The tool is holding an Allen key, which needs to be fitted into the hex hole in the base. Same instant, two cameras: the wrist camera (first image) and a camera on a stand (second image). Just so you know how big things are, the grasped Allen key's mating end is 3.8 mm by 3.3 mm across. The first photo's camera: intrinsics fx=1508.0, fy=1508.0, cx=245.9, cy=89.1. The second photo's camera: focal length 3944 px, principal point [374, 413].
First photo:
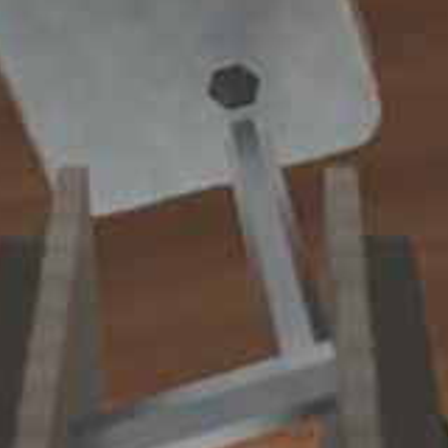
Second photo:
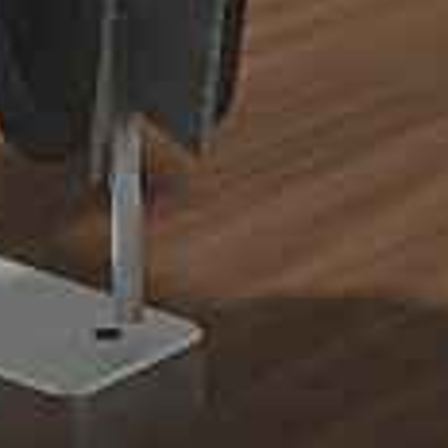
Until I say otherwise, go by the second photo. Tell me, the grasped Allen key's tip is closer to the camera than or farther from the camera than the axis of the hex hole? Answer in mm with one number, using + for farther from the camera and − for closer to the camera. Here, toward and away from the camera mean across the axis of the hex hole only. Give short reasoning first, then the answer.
The second photo: tip at [128, 322], hex hole at [108, 333]
The first photo: tip at [246, 137], hex hole at [233, 87]
Let g be the gap along the axis, d the offset away from the second photo's camera, and s the offset to the right in the second photo
s ≈ 2.7 mm
In the second photo it looks 1.5 mm out along the axis: 0.92 g + 0.4 d = 1.5
In the first photo it looks 4.1 mm out along the axis: 0.48 g - 0.73 d + 0.48 s = 4.1
Solving: g = 2.6 mm, d = -2.2 mm
=> -2.2
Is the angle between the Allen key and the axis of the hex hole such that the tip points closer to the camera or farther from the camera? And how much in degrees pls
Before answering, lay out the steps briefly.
If it were straight, the Allen key would be seen about 67° from end-on
It's seen about 78° from end-on
Its back end leans 78 - 67 = 11° farther from the camera, so its tip points closer to the camera
=> 11° closer
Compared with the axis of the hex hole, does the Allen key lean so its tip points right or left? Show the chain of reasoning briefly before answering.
Tip at [128, 322]
30 mm back along its center line: [122, 93]
If it were straight, that would be at [132, 105]
The difference has a component of 9.5 px left
At about 7.87 px/mm, that's 9.5 / 7.87 = 1.2 mm
Its back end leans asin(1.2 / 30) = 2° that way, so its tip points right
=> right
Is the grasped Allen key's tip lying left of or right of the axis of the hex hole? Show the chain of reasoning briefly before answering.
Tip at [128, 322], hex hole at [108, 333]
Gap along the axis ≈ 2.6 mm
Pushed straight in, it lands at [128, 340]
Its miss has a component of 20.5 px right
Scale that way ≈ 7.69 px/mm
Offset = 20.5 / 7.69 = 2.7 mm
=> right
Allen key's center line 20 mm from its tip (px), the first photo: [271, 233]
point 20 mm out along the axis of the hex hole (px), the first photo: [233, 222]
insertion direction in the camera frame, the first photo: [-0.01, -0.48, 0.88]
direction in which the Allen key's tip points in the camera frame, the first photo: [-0.08, -0.30, 0.95]
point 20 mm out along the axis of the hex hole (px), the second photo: [110, 191]
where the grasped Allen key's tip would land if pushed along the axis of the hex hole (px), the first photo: [246, 121]
